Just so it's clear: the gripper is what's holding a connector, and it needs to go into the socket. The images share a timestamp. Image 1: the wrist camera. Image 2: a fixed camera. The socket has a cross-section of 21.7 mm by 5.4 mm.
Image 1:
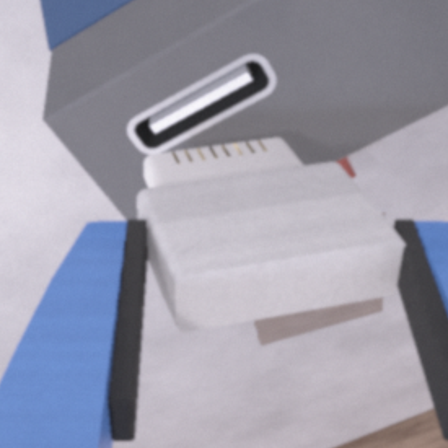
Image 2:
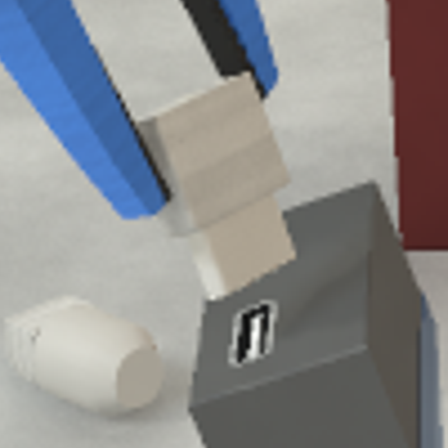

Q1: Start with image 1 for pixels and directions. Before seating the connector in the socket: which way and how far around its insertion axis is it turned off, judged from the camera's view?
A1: clockwise 30°
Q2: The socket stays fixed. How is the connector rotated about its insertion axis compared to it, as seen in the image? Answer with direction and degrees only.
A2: clockwise 30 degrees
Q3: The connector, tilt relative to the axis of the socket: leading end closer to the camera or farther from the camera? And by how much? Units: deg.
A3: Farther, 5°
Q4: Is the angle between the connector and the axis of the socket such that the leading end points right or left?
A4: Left
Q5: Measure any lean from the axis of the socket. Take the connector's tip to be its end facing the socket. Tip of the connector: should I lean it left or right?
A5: Right.
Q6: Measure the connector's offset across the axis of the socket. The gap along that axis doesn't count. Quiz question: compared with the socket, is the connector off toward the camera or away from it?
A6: Away from it
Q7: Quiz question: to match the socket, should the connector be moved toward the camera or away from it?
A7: Toward it
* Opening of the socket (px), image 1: (200, 106)
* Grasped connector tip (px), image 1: (215, 159)
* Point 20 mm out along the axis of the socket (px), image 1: (211, 184)
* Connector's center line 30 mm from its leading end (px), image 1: (286, 276)
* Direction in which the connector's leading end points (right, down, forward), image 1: [-0.25, -0.56, 0.79]
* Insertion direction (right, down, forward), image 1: [-0.07, -0.67, 0.74]
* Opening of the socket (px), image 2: (253, 332)
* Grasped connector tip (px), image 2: (253, 278)
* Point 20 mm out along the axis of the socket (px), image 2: (209, 227)
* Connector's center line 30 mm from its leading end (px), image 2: (191, 108)
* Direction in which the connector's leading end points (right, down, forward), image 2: [0.34, 0.94, 0.00]
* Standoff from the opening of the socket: 9.2 mm
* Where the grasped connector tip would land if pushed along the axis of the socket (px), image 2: (273, 327)
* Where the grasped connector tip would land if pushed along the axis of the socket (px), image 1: (209, 125)
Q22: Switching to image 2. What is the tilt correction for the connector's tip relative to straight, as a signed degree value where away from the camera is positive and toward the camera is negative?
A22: +12°
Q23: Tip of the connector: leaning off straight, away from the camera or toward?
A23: Toward
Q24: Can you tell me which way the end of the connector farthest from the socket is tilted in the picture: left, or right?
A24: Right
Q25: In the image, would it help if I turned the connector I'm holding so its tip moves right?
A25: Yes
